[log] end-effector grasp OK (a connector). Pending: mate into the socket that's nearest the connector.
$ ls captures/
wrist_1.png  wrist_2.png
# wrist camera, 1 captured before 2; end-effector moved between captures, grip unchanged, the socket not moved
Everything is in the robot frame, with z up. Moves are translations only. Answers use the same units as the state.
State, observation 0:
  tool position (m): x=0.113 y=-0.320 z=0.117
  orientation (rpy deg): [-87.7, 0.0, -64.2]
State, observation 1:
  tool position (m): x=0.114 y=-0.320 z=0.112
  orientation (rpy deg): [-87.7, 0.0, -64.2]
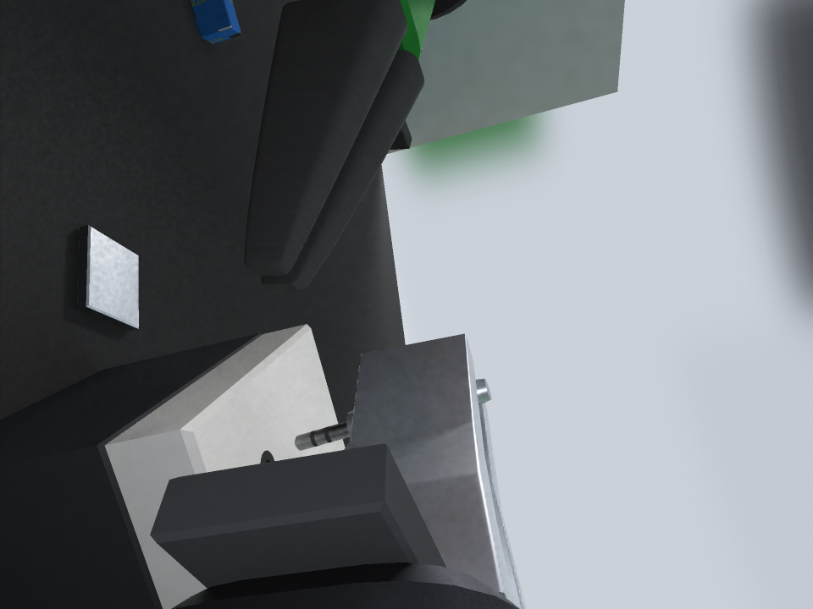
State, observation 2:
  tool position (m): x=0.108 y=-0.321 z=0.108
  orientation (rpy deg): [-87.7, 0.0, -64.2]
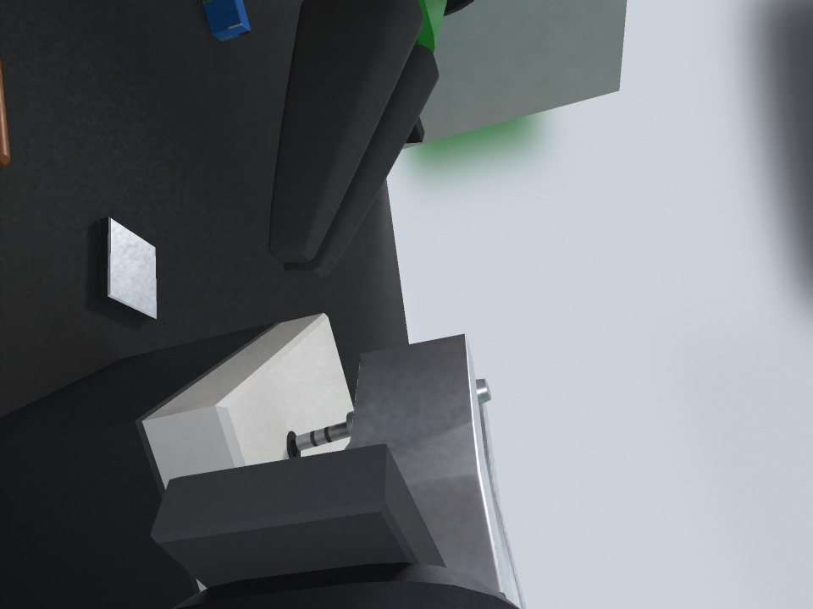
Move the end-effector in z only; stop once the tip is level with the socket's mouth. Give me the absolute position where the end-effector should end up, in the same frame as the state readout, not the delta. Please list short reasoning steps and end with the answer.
Now at x=0.108 y=-0.321 z=0.108
Move by x=0.000 y=0.000 z=-0.001
x: 0.108 + 0.000 = 0.108
y: -0.321 + 0.000 = -0.321
z: 0.108 - 0.001 = 0.107
Final answer: x=0.108 y=-0.321 z=0.107

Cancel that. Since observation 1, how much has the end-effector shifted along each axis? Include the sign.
x=-0.006 y=-0.001 z=-0.004

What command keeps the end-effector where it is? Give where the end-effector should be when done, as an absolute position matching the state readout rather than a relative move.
x=0.108 y=-0.321 z=0.108
